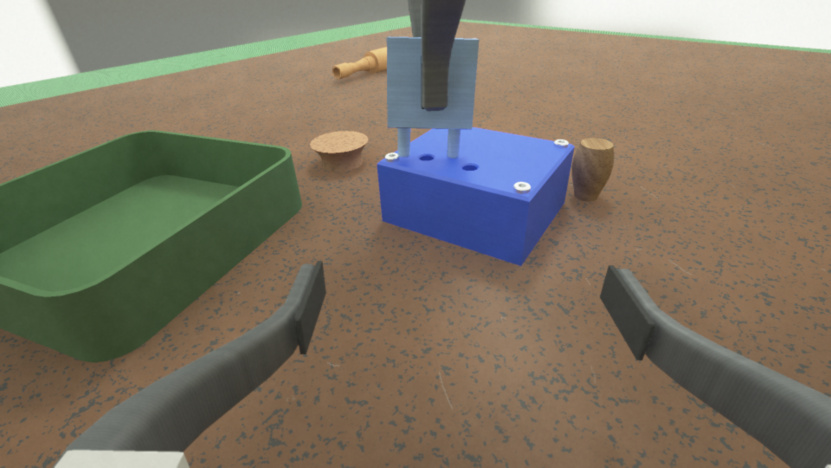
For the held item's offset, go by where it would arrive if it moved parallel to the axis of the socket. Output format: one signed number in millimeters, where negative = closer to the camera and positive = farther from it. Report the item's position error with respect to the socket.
4
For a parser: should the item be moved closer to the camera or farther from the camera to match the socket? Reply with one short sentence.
It should be moved closer to the camera.
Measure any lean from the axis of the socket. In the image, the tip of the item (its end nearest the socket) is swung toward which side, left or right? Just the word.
left
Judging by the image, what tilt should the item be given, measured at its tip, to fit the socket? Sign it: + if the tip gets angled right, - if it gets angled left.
3°
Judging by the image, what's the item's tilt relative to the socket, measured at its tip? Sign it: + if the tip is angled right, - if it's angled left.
-3°
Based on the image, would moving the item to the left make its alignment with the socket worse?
Yes
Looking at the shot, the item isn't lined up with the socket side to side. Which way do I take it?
Right
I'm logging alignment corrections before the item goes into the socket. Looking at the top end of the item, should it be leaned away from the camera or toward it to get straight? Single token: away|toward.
toward
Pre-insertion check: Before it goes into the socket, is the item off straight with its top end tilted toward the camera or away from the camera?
Its top end is tilted 9° away from the camera.
